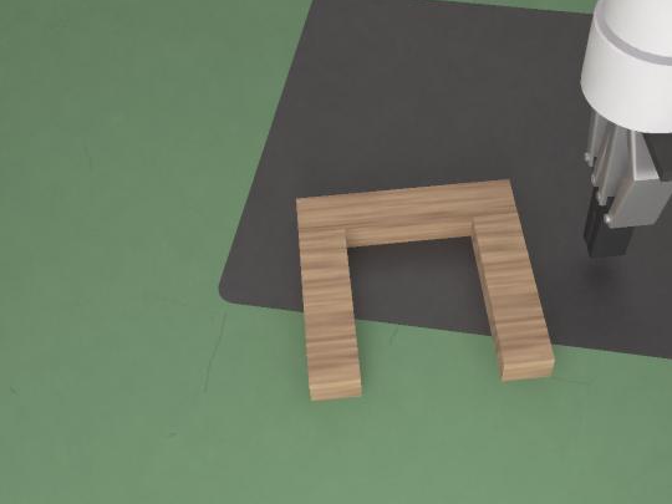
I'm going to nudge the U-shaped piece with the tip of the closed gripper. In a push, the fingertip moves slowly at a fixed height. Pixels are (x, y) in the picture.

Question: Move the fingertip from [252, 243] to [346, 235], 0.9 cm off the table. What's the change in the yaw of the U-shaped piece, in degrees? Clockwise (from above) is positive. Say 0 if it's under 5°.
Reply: 7
